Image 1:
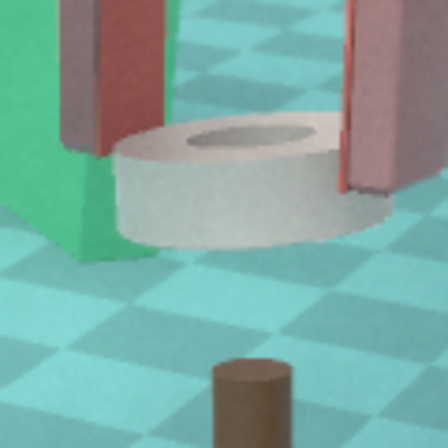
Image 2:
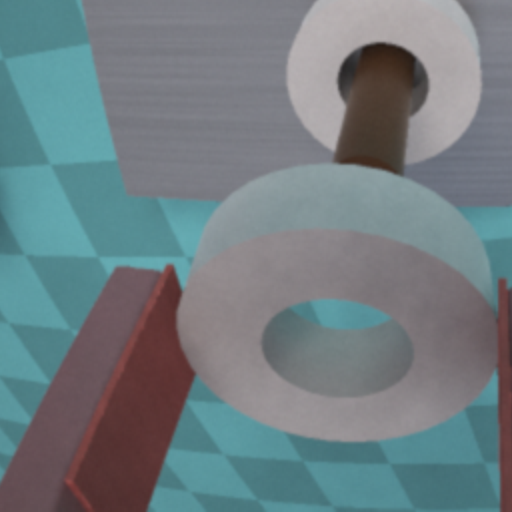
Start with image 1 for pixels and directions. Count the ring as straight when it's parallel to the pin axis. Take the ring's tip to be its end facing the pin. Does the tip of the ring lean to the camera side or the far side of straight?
It leans to the camera side, by 2°.
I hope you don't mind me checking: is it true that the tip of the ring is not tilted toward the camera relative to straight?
No
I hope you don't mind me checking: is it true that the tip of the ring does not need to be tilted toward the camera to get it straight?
Yes
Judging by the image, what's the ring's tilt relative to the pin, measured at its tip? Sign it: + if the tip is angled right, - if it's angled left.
3°
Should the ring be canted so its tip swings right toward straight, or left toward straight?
Left
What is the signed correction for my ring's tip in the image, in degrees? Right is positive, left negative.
-3°
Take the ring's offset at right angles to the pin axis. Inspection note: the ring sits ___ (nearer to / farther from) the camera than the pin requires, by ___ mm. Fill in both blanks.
Nearer to, 0.7 mm
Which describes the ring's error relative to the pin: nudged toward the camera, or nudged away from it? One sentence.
It's nudged toward the camera.
